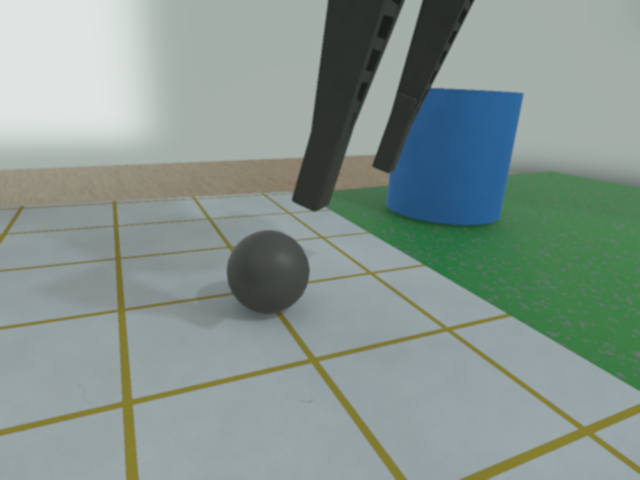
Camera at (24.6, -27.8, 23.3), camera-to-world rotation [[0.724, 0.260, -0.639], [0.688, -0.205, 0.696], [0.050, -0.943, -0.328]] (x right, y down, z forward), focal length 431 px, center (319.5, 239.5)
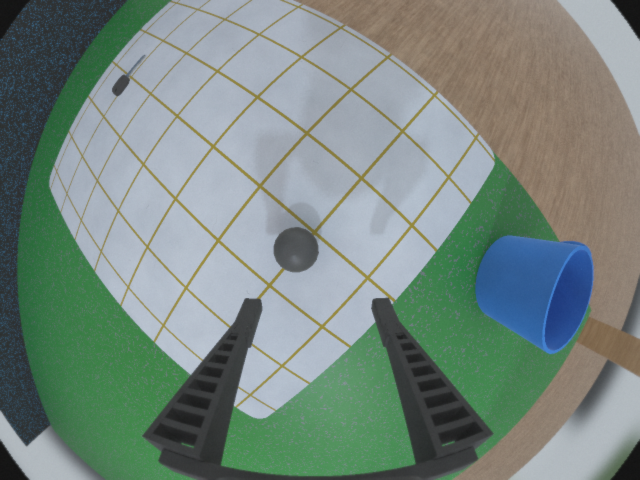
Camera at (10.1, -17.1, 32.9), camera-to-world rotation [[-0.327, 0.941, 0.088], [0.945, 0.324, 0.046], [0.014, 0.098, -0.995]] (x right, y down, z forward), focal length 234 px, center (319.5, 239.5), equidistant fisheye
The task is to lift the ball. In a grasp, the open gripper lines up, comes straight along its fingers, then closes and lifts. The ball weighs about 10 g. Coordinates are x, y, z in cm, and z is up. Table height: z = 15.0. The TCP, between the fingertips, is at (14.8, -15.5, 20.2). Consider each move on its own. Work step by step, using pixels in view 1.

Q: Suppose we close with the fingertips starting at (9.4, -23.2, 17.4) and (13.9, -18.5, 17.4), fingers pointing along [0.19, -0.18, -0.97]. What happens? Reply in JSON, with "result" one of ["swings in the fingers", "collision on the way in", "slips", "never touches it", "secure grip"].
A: Open fingertips: (84, 260) and (271, 265)
Their height above the table: 2.4 cm
Way in: a finger hits the ball at (275, 247).
Answer: {"result": "collision on the way in"}

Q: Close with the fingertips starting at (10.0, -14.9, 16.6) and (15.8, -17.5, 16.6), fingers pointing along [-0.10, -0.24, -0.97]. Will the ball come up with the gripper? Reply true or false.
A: Open fingertips: (276, 237) and (330, 296)
Their height above the table: 1.6 cm
Way in: clear.
The fingers overlap it by 0.7 cm from their tips.
They only catch its edge, so the first finger pushes it aside.
Answer: false

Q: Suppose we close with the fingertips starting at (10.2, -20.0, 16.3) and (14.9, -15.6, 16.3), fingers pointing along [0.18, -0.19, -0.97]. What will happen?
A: Open fingertips: (182, 273) and (345, 282)
Their height above the table: 1.3 cm
Way in: clear.
The fingers overlap it by 1.9 cm from their tips.
Width at the pads: 3.1 cm
Once gripped, the pads press on it head-on.
Weight: about 10 g
Center of mass: (268, 271)
The pads can hold that.
Answer: It's held firmly, and lifts cleanly.
